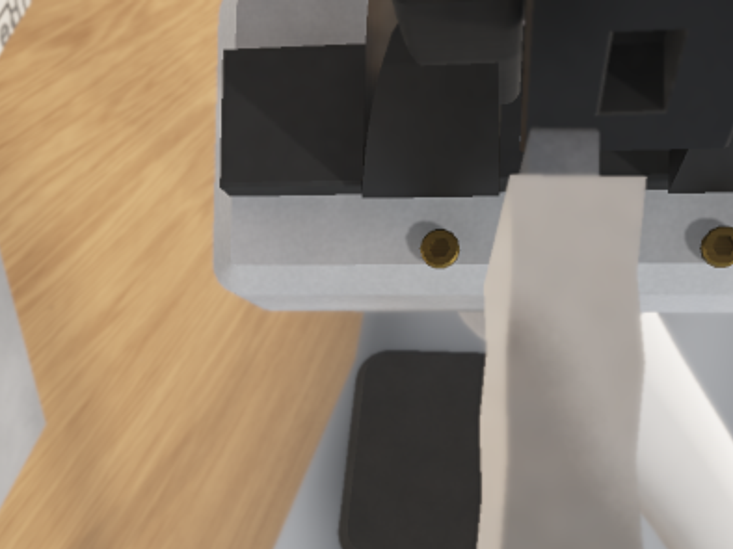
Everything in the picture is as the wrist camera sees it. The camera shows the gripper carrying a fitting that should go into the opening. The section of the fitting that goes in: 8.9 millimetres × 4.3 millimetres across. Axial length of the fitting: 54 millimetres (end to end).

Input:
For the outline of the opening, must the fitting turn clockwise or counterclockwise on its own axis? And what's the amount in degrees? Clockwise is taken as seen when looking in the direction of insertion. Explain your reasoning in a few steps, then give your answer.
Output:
Across its tip, its midline runs from (523, 157) to (585, 158)
Matched to the opening, that would run from (523, 158) to (585, 156)
So it's rolled about 5° clockwise
Answer: 5 degrees counterclockwise

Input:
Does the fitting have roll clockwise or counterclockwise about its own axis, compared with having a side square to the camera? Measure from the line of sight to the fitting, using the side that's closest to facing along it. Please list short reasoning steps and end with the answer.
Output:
Across its tip, its midline runs from (523, 157) to (585, 158)
Square to the camera, that would run from (523, 158) to (585, 156)
So it's rolled about 8° clockwise
Answer: clockwise

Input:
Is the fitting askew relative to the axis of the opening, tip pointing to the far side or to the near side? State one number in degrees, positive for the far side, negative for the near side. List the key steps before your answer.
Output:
If it were straight, the fitting would be seen about 60° from end-on
It's seen about 65° from end-on
Its tail end leans 65 - 60 = 5° to the far side, so its tip points to the near side
Answer: -5
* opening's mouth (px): (639, 75)
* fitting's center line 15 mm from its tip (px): (550, 377)
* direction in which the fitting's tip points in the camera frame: [0.05, -0.99, 0.16]
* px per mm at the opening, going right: 15.6
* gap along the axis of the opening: 6.2 mm
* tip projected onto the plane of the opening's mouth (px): (555, 75)
